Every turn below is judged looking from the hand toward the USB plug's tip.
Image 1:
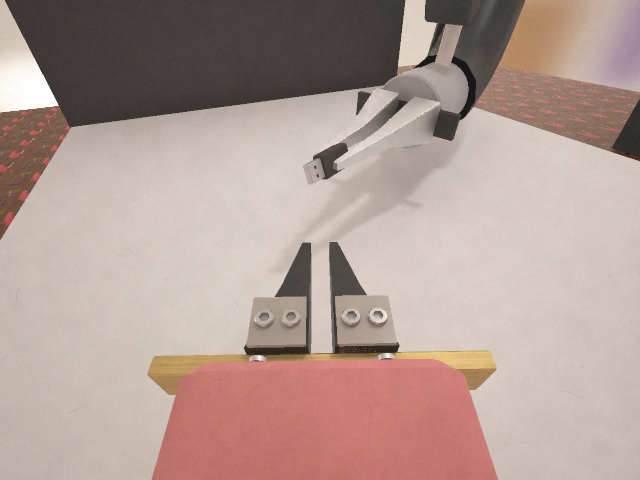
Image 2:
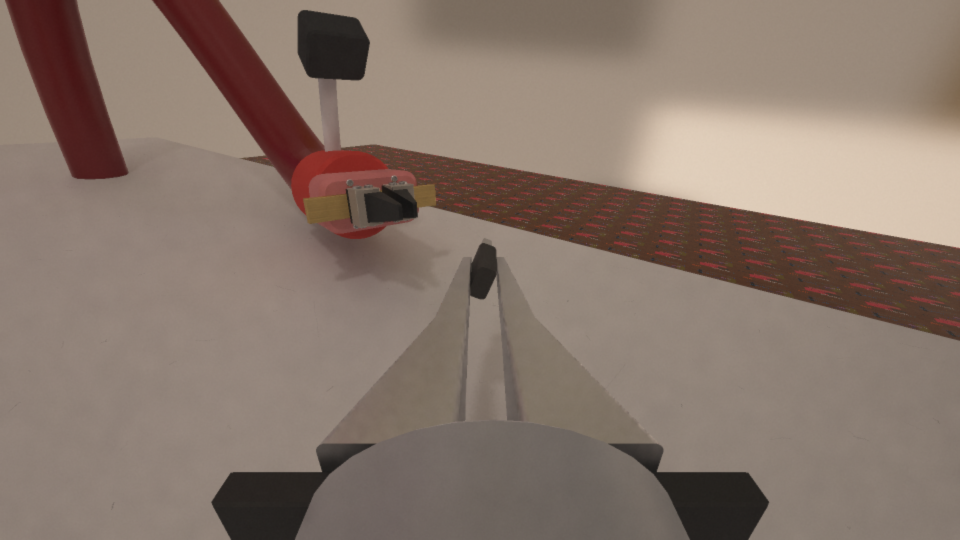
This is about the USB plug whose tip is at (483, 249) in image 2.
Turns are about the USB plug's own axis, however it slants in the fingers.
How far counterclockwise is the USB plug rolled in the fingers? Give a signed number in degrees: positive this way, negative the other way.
-22
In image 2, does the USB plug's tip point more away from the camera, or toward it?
away
